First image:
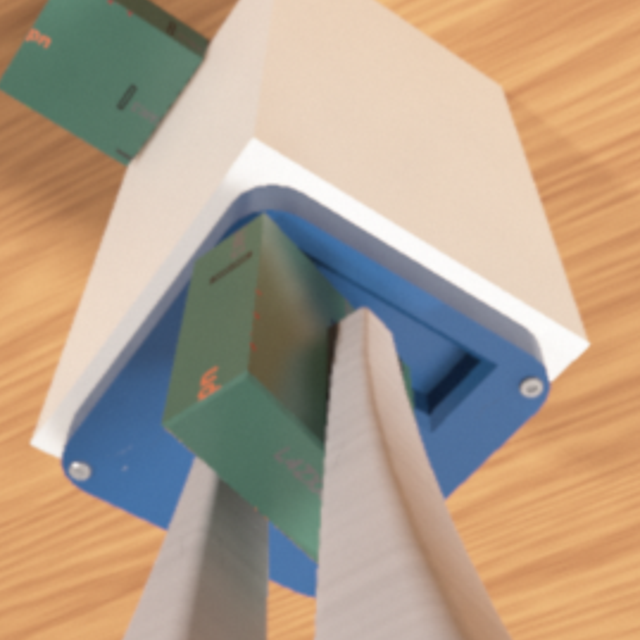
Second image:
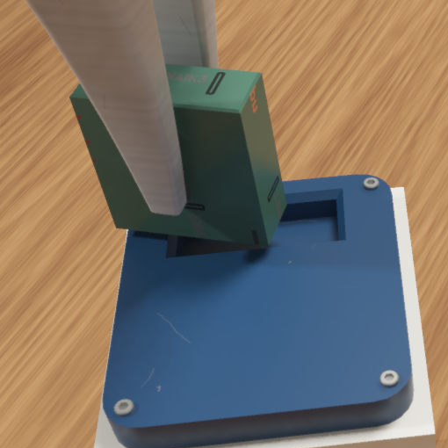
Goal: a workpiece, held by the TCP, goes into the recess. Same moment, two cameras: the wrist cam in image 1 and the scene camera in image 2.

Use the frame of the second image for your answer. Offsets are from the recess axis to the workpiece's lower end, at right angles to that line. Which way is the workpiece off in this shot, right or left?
It's off to the left.

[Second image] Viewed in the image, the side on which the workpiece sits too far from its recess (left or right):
Left

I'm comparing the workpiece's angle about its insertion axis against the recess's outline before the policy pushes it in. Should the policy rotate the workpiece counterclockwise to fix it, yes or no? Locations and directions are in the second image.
Yes.
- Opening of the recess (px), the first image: x=365, y=344
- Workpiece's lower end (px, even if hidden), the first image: x=305, y=313
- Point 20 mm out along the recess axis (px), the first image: x=368, y=415
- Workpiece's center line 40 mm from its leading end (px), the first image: x=299, y=471
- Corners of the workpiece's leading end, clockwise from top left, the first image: x=199, y=259, x=264, y=214, x=405, y=365, x=342, y=402
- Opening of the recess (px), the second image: x=256, y=222
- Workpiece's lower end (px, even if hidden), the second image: x=202, y=218
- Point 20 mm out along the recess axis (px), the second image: x=244, y=164
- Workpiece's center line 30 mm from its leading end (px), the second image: x=178, y=128
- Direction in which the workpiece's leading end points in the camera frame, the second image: [0.03, 0.70, 0.71]
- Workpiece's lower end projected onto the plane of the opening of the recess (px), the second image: x=204, y=225
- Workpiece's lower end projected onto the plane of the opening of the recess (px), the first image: x=305, y=305

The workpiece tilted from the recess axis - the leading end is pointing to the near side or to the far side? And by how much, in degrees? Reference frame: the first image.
0°

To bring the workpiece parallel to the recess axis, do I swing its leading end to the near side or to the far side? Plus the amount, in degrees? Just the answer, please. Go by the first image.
0°

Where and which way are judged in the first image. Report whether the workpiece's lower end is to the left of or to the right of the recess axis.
Left

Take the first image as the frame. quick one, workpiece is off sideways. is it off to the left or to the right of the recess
to the left

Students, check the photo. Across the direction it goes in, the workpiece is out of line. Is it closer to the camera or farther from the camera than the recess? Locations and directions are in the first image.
Closer

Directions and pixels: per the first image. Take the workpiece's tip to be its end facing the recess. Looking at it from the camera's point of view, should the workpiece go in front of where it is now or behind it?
behind
